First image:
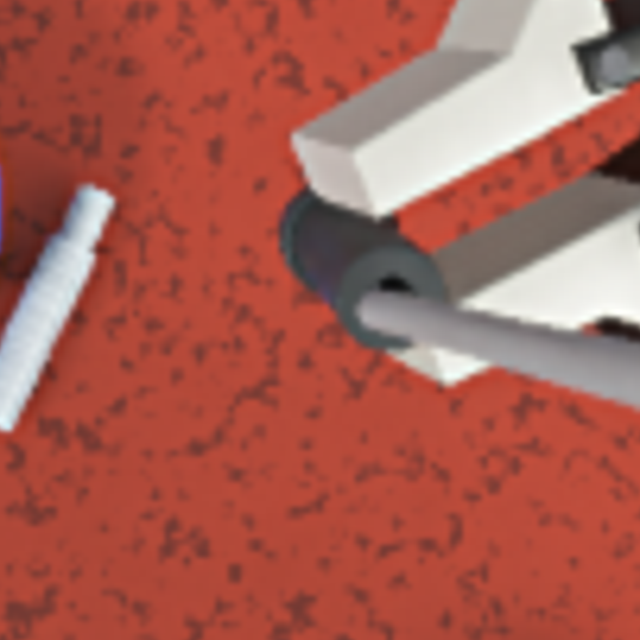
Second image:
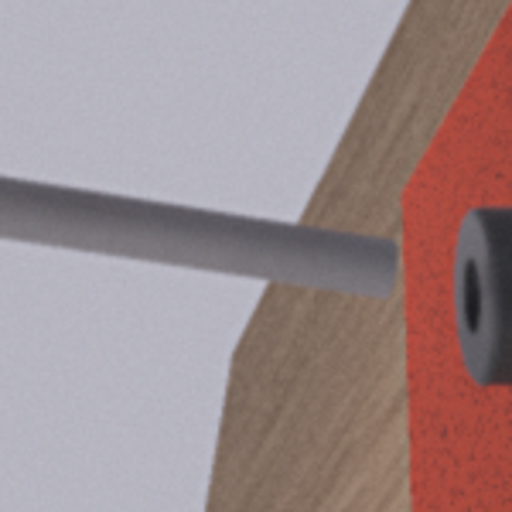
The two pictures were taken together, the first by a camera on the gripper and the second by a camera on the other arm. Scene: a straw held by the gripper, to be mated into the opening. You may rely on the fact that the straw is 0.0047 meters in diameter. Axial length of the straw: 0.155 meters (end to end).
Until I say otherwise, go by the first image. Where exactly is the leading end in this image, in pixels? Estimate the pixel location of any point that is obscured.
[377, 309]

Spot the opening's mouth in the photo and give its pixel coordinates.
[392, 299]

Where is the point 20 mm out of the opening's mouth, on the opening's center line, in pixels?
[431, 345]

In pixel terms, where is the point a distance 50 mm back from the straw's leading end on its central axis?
[510, 342]

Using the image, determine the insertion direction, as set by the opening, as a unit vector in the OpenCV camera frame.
[-0.17, -0.21, 0.96]

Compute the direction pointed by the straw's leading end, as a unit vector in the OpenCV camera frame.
[-0.20, -0.02, 0.98]

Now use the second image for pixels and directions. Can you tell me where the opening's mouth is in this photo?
[471, 295]

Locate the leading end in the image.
[388, 269]

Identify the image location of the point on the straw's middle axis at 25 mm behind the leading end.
[70, 218]

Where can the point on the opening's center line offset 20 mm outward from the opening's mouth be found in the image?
[207, 295]

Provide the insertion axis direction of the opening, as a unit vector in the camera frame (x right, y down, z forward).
[1.00, 0.00, 0.00]

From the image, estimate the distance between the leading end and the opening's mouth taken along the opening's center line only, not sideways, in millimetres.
6 mm

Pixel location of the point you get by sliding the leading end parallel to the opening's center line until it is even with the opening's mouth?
[464, 269]

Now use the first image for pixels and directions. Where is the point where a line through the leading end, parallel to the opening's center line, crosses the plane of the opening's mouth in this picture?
[367, 296]

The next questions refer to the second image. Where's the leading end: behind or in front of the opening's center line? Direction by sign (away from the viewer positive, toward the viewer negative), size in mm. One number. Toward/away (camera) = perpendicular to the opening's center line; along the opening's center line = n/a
2

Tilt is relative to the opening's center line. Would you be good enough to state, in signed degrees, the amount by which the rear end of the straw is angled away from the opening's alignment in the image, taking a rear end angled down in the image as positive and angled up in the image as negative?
-9°

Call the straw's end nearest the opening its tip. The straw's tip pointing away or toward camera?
away

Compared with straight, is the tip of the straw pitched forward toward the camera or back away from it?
The tip is pitched back away from the camera.

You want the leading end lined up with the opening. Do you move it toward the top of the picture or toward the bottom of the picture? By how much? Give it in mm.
Down, 2 mm

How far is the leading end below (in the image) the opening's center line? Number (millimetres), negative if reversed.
-2
